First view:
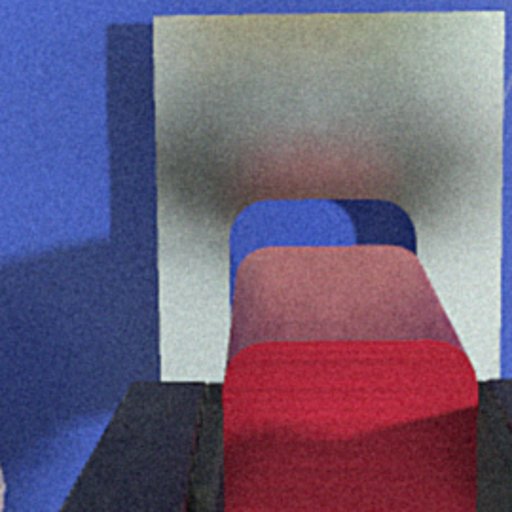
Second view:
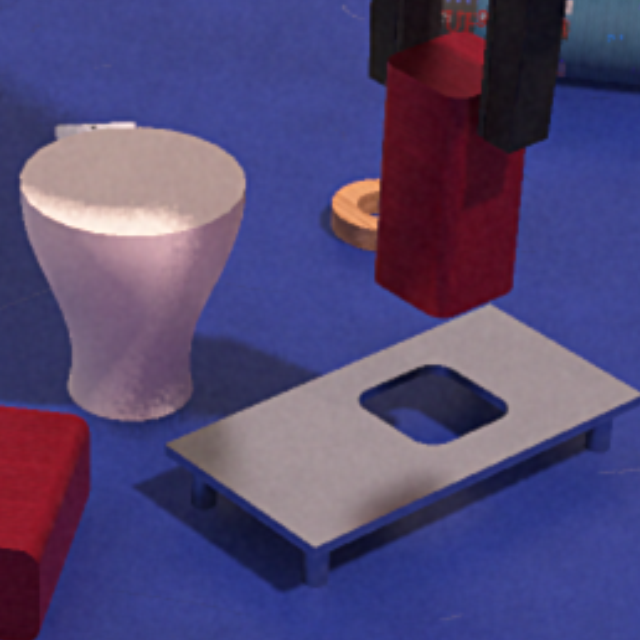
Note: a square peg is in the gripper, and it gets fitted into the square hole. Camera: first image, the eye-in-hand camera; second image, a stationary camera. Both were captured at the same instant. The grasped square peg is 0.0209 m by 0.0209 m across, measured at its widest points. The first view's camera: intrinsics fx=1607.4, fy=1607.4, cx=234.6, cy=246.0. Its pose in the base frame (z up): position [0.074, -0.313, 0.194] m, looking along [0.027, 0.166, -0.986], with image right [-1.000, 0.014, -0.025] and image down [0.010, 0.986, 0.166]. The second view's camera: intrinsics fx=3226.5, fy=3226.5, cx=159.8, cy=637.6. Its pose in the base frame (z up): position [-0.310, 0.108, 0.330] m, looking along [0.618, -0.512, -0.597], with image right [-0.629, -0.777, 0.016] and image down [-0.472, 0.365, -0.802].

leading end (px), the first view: (330, 339)
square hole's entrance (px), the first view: (323, 291)
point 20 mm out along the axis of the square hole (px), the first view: (328, 325)
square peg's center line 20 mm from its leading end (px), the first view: (337, 384)
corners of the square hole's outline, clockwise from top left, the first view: (228, 200), (417, 198), (416, 381), (231, 383)
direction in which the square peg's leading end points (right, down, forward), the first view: [0.02, -0.17, 0.99]
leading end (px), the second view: (443, 282)
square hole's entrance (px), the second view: (433, 404)
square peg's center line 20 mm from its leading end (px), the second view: (450, 189)
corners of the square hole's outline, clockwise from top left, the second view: (347, 398), (436, 358), (520, 410), (430, 451)
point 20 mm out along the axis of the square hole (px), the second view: (440, 315)
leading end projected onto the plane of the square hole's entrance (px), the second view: (433, 404)
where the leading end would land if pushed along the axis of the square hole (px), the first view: (323, 291)
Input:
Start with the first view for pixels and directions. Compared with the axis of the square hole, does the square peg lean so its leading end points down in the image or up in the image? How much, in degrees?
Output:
0°
